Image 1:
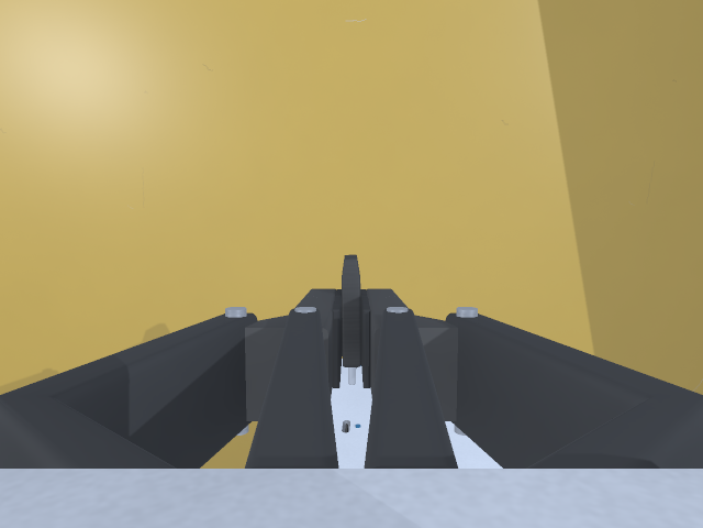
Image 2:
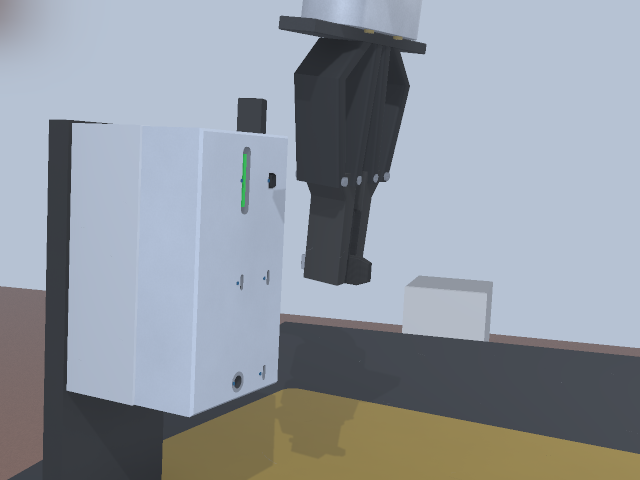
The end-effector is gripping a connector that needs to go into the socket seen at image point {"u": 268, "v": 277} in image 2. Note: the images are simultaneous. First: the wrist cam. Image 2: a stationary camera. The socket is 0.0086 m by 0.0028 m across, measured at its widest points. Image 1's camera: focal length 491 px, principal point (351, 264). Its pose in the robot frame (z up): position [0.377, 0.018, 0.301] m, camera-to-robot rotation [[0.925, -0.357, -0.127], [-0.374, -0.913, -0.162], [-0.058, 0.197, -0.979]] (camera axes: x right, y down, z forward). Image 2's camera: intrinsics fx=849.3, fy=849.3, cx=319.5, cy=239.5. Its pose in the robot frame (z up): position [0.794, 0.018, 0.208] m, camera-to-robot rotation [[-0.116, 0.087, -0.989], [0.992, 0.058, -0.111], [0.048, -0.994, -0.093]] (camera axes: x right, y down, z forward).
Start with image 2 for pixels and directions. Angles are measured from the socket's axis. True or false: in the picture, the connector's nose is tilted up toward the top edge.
True

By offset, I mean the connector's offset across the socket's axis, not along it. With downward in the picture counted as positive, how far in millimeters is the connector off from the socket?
-10.9 mm

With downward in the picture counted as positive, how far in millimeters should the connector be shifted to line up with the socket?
+10.9 mm

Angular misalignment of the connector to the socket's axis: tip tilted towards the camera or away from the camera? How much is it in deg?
towards, 0.8 degrees

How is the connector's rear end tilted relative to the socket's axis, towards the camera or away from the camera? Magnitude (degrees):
away, 0.8 degrees
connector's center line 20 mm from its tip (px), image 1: (351, 320)
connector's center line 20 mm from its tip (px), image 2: (335, 266)

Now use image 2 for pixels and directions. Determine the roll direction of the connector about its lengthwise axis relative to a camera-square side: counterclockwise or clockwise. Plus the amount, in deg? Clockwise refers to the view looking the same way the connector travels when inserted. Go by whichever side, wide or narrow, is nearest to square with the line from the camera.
Hard to tell from this view: somewhere between 3.0 degrees counterclockwise and 34.0 degrees counterclockwise. I'd look again from closer, or from another side.
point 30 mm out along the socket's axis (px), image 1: (345, 346)
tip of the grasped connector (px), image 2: (302, 261)
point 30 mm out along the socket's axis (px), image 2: (315, 283)
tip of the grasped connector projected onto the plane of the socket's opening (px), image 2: (266, 257)
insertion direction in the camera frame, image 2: [-0.88, -0.09, 0.47]
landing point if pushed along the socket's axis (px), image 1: (352, 444)

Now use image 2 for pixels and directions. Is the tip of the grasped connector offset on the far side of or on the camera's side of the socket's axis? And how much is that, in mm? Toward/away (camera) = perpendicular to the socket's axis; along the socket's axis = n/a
camera's side, 4.6 mm

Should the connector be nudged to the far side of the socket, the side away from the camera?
Yes
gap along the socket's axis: 22.7 mm
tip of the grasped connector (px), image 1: (352, 380)
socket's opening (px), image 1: (346, 426)

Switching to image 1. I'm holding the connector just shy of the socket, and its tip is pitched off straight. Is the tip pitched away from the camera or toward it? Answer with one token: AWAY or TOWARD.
TOWARD
